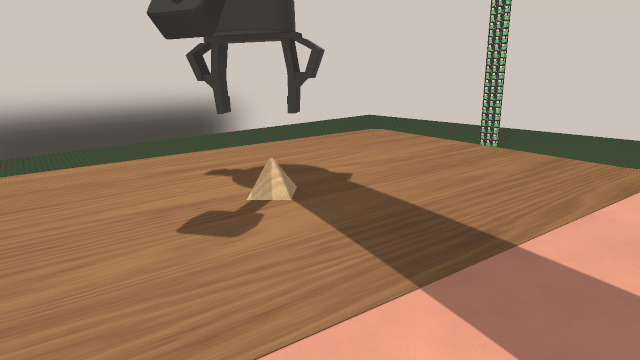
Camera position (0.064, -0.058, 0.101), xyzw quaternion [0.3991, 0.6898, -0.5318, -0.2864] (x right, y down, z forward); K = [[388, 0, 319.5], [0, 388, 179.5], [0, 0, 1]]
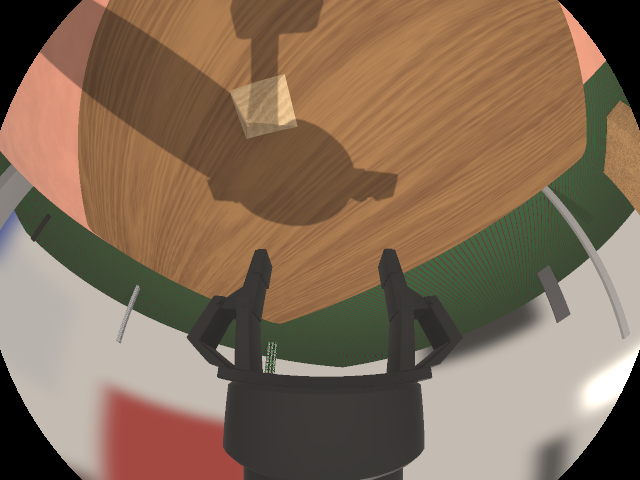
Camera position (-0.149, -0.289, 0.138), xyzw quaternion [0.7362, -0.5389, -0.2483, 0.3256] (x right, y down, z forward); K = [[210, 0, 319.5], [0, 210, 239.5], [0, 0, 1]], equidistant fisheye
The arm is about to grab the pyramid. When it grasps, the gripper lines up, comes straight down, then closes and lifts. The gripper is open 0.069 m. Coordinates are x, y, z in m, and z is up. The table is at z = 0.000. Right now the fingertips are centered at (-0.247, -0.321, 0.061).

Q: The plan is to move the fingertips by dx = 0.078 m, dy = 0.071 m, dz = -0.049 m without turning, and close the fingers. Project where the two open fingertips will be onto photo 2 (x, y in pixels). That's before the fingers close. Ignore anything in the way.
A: (195, 93) and (307, 73)

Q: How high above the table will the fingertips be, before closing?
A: 0.012 m

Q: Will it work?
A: No.
